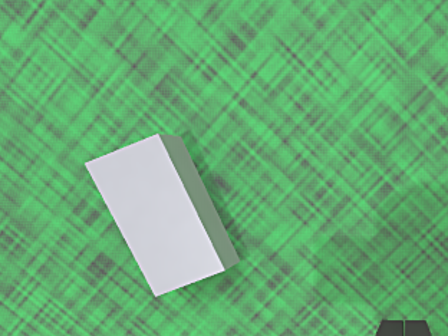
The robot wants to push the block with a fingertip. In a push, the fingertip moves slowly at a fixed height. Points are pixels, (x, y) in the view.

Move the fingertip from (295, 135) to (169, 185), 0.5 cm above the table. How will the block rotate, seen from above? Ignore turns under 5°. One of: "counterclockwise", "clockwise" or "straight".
counterclockwise
